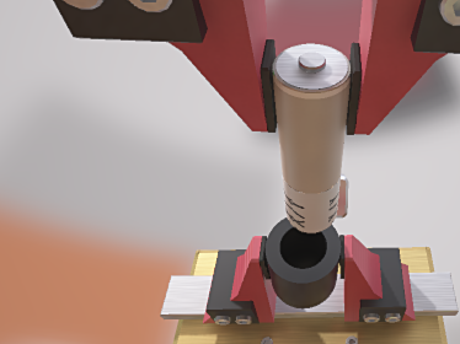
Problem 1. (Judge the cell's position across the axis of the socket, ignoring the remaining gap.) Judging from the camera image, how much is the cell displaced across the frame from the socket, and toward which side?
3 mm toward the right
